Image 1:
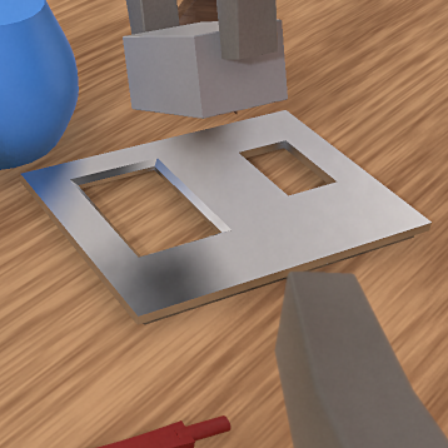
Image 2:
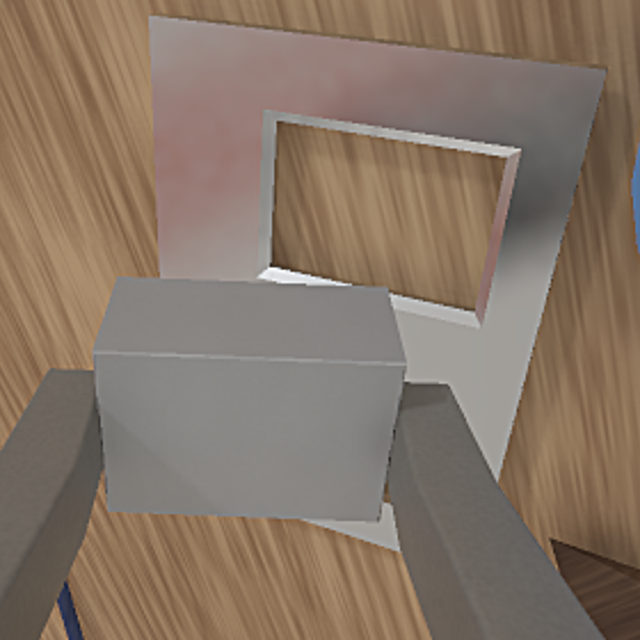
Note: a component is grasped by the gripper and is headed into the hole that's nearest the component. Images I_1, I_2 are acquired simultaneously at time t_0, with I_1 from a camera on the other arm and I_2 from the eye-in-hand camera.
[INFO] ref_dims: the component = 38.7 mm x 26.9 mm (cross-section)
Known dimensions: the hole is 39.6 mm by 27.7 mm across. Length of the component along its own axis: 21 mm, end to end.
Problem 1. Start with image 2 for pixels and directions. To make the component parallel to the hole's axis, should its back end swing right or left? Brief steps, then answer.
Leading end at [249, 360]
20 mm back along its center line: [246, 440]
If it were straight, that would be at [187, 430]
The difference has a component of 55.5 px right
At about 6.93 px/mm, that's 55.5 / 6.93 = 8.0 mm
Its back end leans asin(8.0 / 20) = 24° that way, so its leading end points left
So: left

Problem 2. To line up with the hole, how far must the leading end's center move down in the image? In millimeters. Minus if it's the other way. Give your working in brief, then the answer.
Leading end at [249, 360], hole at [373, 220]
Gap along the axis ≈ 34.9 mm
Pushed straight in, it lands at [328, 271]
Its miss has a component of 58.2 px down in the image
Scale that way ≈ 5.23 px/mm
Offset = 58.2 / 5.23 = 11.1 mm
So: -11.1

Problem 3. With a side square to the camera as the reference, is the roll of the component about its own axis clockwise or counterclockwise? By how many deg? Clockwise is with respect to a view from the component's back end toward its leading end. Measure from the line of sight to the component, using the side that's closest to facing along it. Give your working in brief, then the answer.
Across its leading end, its midline runs from [123, 355] to [375, 365]
Square to the camera, that would run from [123, 355] to [375, 365]
So it's rolled about 0°
So: 0°
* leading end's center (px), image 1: [206, 104]
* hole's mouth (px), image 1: [148, 204]
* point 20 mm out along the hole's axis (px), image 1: [153, 146]
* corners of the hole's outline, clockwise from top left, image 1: [78, 181], [154, 162], [222, 228], [141, 251]
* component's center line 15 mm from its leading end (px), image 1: [200, 49]
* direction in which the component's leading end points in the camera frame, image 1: [0.14, 0.93, 0.33]
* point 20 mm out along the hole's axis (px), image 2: [334, 264]
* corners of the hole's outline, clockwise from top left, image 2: [273, 122], [505, 159], [472, 316], [266, 269]
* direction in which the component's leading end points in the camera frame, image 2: [0.02, -0.58, 0.81]
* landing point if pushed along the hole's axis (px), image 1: [193, 208]
